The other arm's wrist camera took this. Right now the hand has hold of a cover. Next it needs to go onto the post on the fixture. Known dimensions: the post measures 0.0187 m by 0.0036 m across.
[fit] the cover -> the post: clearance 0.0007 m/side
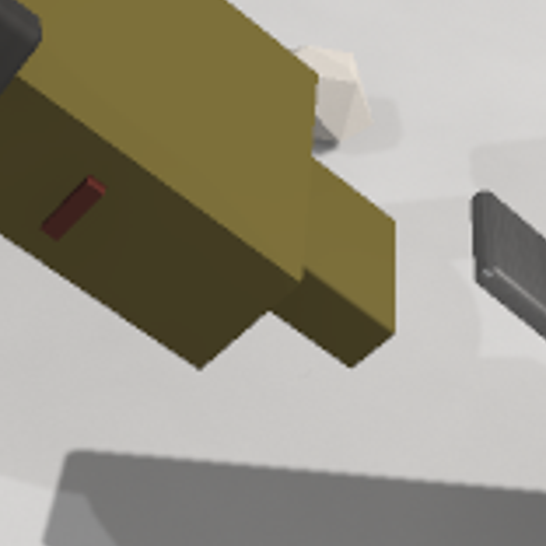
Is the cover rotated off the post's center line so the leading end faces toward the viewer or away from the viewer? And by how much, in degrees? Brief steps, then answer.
Leading end at (374, 292)
30 mm back along its center line: (184, 150)
If it were straight, that would be at (189, 147)
The difference has a component of 1.6 px away from the viewer
At about 2.46 px/mm, that's 1.6 / 2.46 = 0.7 mm
Its rear end leans asin(0.7 / 30) = 1° that way, so its leading end points toward the viewer
Answer: Toward, 1°
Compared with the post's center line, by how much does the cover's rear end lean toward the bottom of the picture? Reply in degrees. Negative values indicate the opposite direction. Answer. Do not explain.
1
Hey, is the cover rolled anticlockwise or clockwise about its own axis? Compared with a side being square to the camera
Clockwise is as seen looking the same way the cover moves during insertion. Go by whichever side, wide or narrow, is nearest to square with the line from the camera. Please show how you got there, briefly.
Across its leading end, its midline runs from (352, 310) to (396, 273)
Square to the camera, that would run from (355, 318) to (393, 266)
So it's rolled about 30° clockwise
Answer: Clockwise
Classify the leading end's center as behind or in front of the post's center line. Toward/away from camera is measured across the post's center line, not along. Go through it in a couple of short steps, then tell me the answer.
Leading end at (374, 292), post at (478, 231)
Gap along the axis ≈ 9.2 mm
Pushed straight on, it lands at (426, 332)
Its miss has a component of 24.3 px toward the viewer
Scale that way ≈ 3.74 px/mm
Offset = 24.3 / 3.74 = 6.5 mm
Answer: In front
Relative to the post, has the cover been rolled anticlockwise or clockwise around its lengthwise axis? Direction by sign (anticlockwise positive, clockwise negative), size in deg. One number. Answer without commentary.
2
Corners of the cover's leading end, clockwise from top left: (354, 255), (396, 219), (397, 334), (350, 371)
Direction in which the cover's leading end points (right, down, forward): [0.76, 0.56, 0.33]
